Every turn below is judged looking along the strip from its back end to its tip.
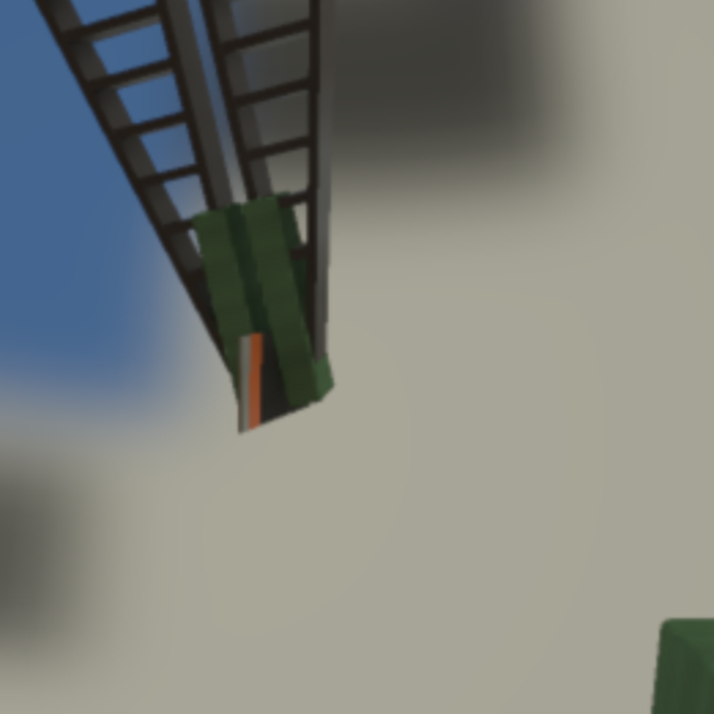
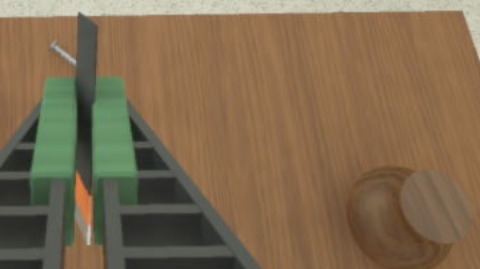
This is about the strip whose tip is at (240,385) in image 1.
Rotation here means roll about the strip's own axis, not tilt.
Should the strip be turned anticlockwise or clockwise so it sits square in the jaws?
Clockwise

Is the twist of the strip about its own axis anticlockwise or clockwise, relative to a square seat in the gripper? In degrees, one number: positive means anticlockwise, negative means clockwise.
12.5
